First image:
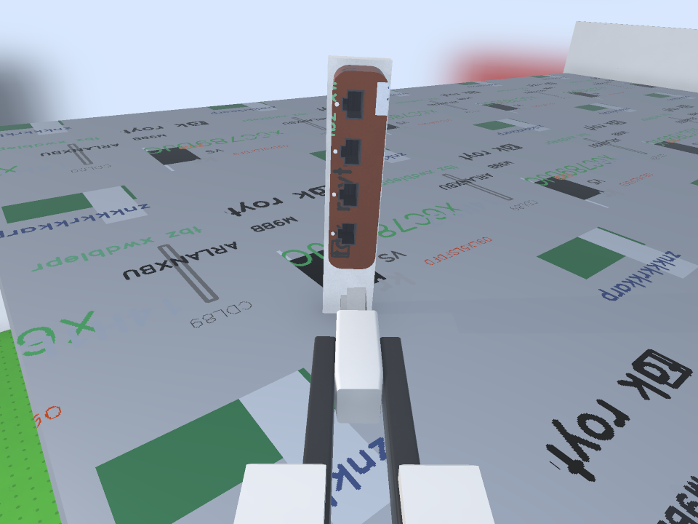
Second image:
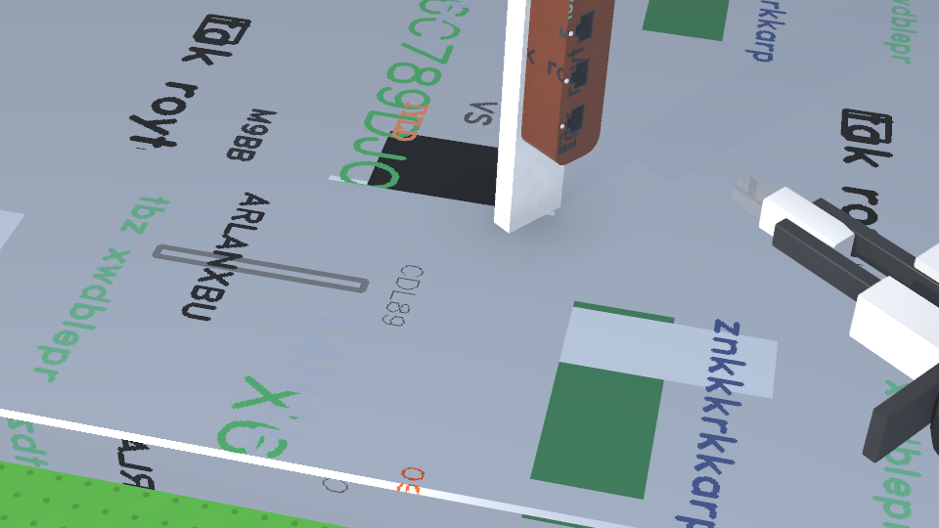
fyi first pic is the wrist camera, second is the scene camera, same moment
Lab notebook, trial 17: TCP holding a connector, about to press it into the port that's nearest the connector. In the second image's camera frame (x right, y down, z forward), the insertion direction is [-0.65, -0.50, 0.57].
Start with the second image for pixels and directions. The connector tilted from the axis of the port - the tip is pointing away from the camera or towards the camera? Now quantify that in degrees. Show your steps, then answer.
Tip at (742, 187)
30 mm back along its center line: (802, 226)
If it were straight, that would be at (803, 225)
The difference has a component of 0.4 px towards the camera
At about 1.18 px/mm, that's 0.4 / 1.18 = 0.3 mm
Its rear end leans asin(0.3 / 30) = 1° that way, so its tip points away from the camera
Answer: 1° away
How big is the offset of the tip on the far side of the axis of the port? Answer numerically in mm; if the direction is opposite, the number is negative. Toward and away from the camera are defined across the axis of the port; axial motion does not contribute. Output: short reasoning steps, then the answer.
The second image: tip at (742, 187), port at (581, 74)
The first image: tip at (355, 301), port at (350, 194)
Let g be the gap along the axis, d the offset away from the second image's camera, and s the offset downward in the second image
s ≈ 3.9 mm
In the second image it looks 75.0 mm out along the axis: 0.82 g + 0.57 d = 75.0
In the first image it looks -0.3 mm across the axis (right is positive): 0.68 d - 0.73 s = -0.3
Solving: g = 88.9 mm, d = 3.7 mm
Answer: 3.7
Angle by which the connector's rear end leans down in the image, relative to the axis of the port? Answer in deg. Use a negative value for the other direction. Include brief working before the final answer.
Tip at (742, 187)
30 mm back along its center line: (802, 226)
If it were straight, that would be at (803, 225)
The difference has a component of 0.9 px down in the image
At about 2.72 px/mm, that's 0.9 / 2.72 = 0.3 mm
Its rear end leans asin(0.3 / 30) = 1° that way, so its tip points up in the image
Answer: 1
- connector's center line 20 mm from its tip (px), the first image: (356, 336)
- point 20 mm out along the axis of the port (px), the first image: (351, 210)
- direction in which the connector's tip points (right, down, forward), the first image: [0.00, -0.49, 0.87]
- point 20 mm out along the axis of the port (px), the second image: (615, 95)
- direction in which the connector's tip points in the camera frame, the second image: [-0.64, -0.51, 0.57]
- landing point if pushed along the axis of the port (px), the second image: (580, 84)
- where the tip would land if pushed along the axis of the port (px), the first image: (350, 204)
